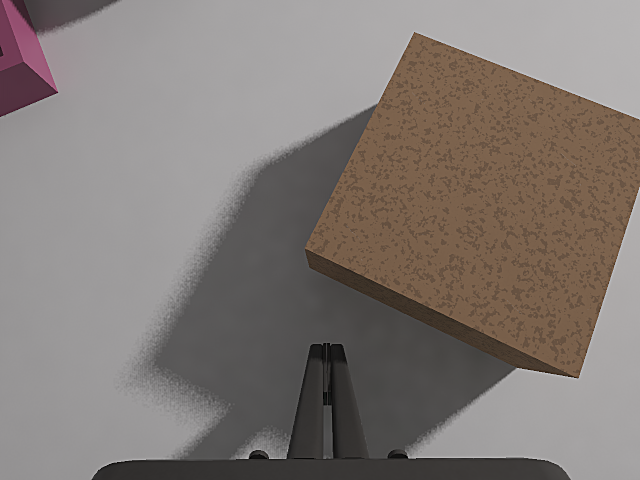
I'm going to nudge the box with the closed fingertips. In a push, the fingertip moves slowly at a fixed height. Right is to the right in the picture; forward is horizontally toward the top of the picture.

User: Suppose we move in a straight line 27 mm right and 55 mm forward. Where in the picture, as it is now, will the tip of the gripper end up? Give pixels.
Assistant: [386, 220]

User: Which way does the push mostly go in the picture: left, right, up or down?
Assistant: up

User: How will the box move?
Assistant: It slides, and turns clockwise by about 15° (seen from above).
